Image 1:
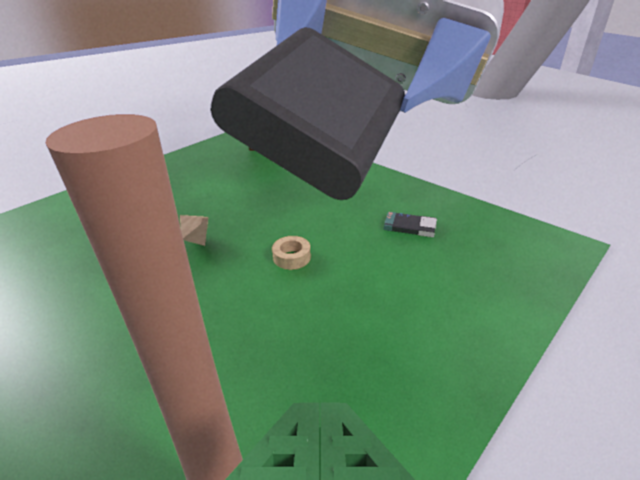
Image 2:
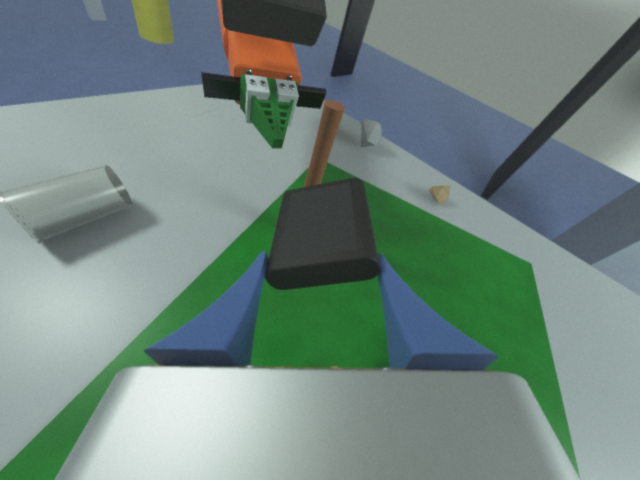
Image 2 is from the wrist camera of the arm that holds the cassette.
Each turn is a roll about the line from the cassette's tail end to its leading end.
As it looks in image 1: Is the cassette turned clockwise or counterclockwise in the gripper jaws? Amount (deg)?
clockwise, 14°
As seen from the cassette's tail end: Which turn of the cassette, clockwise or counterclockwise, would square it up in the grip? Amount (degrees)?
clockwise, 14°
